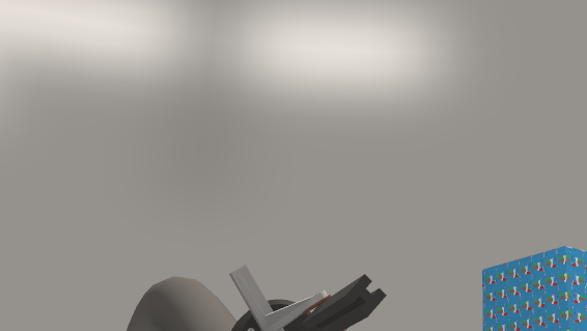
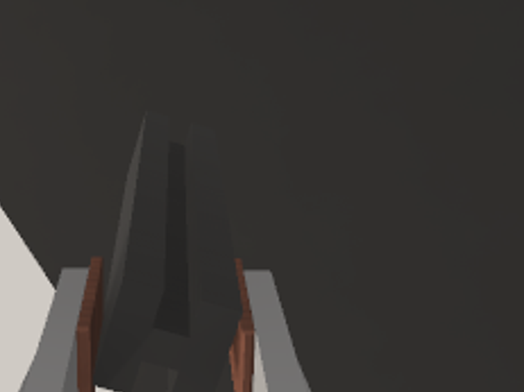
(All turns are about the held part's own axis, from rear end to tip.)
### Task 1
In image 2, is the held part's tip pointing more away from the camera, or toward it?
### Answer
Away

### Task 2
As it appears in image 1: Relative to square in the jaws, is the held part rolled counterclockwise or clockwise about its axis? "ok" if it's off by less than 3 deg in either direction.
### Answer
Counterclockwise

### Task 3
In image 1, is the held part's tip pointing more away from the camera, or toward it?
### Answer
Toward
